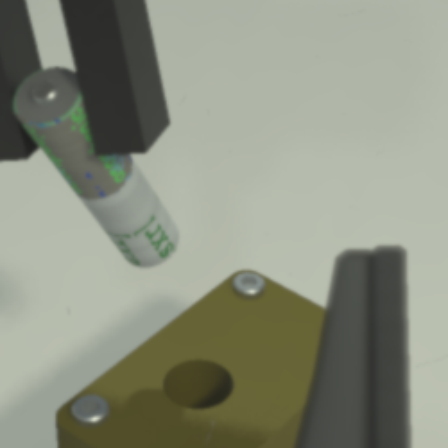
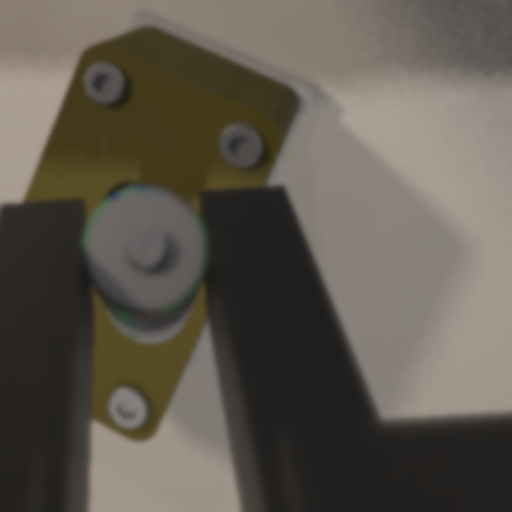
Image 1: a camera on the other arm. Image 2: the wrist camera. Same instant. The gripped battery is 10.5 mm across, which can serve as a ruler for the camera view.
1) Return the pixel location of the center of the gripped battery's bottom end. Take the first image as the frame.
[151, 242]
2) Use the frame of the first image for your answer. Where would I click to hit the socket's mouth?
[198, 383]
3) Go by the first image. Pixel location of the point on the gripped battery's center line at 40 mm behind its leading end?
[58, 110]
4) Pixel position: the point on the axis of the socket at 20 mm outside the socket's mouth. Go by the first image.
[200, 303]
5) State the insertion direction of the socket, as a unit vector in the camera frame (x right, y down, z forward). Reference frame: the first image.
[-0.12, 0.78, 0.62]
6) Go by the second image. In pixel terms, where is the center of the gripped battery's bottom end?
[149, 297]
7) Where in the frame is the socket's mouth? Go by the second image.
[138, 221]
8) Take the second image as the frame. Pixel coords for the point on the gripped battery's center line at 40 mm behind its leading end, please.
[146, 254]
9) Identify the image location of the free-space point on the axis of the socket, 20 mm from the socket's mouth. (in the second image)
[103, 261]
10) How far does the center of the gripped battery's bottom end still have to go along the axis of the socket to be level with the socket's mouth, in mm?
31.8 mm
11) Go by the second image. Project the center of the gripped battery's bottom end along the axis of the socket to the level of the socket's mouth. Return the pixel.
[196, 225]
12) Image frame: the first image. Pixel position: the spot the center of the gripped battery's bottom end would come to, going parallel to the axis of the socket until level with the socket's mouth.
[151, 373]
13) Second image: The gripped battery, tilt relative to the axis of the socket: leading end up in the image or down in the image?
down
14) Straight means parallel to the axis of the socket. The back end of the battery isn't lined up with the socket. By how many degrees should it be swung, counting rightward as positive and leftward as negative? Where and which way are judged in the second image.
-11°
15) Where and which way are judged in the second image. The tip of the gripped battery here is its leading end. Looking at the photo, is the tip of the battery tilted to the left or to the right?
To the left.
